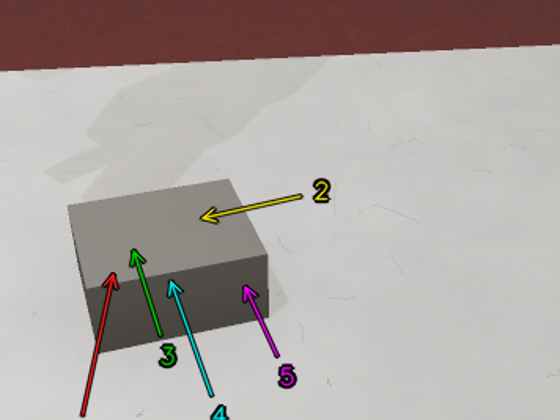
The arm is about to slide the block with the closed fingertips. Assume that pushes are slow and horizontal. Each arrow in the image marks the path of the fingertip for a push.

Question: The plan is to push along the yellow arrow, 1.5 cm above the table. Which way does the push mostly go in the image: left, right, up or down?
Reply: left

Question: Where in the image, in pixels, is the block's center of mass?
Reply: (167, 261)

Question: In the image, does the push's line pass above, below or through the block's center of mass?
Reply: Above it

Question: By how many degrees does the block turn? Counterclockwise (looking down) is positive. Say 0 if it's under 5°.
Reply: 17
